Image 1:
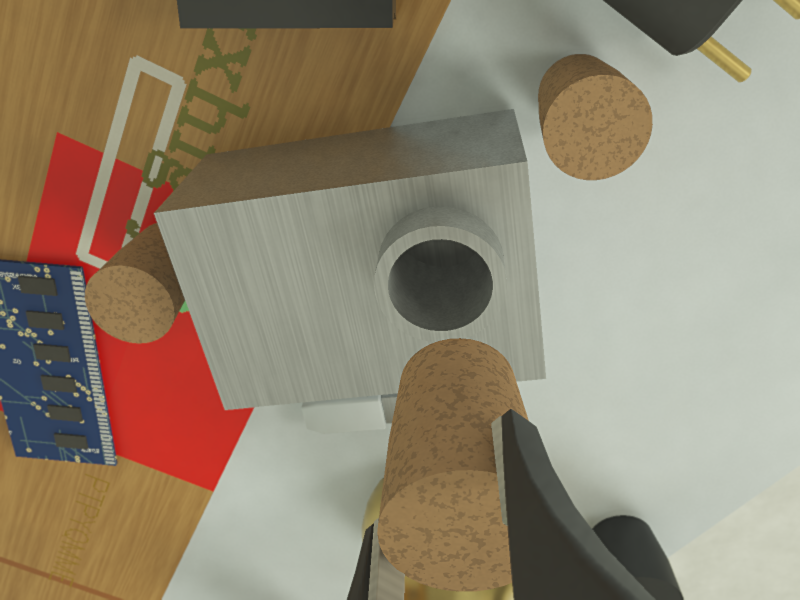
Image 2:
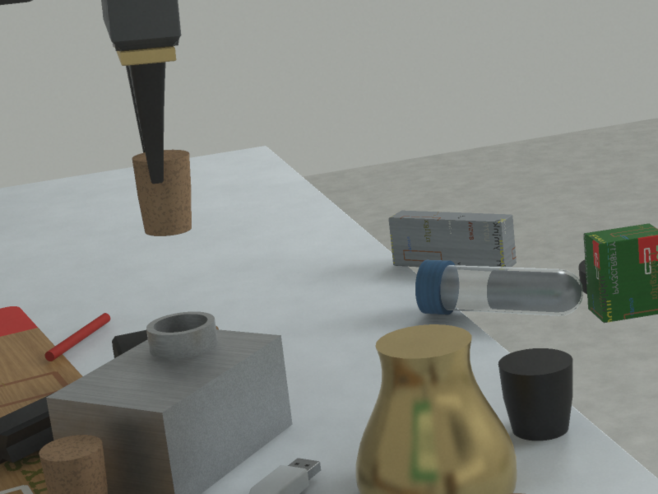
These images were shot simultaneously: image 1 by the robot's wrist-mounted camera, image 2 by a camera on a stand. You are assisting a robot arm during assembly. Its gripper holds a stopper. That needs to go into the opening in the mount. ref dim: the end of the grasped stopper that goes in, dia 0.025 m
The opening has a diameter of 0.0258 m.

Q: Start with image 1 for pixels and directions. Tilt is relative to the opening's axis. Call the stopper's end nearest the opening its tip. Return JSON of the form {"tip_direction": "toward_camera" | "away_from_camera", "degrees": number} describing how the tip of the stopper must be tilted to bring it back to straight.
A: {"tip_direction": "away_from_camera", "degrees": 2}
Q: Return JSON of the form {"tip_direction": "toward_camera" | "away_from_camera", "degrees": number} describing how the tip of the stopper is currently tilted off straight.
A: {"tip_direction": "toward_camera", "degrees": 2}
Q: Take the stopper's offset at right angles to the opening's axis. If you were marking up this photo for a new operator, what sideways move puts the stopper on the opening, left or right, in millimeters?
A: Left, 4.0 mm
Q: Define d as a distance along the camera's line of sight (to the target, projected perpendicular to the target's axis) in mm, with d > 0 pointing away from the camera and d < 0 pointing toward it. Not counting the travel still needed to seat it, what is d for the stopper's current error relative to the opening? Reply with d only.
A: -3.2
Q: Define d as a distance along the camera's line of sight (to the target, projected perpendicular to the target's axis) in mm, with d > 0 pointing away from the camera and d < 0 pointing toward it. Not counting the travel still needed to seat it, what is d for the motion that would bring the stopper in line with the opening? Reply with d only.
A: 3.2
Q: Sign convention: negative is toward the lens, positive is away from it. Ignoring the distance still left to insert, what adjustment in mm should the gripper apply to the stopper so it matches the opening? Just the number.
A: 3.2
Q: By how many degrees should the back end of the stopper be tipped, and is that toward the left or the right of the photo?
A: 2°, toward the left.
